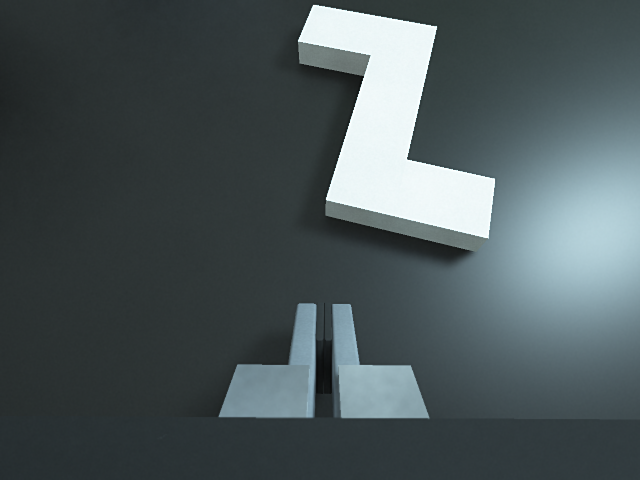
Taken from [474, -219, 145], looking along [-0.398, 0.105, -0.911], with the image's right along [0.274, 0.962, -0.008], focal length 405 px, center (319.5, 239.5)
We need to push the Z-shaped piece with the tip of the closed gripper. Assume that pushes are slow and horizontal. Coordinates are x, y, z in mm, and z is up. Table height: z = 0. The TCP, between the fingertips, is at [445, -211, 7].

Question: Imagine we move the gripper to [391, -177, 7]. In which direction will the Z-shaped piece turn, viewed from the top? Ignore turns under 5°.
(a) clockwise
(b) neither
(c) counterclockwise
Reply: b

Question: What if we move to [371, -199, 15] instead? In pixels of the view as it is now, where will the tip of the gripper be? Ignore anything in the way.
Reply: [300, 135]

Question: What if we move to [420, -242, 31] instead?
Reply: [202, 259]
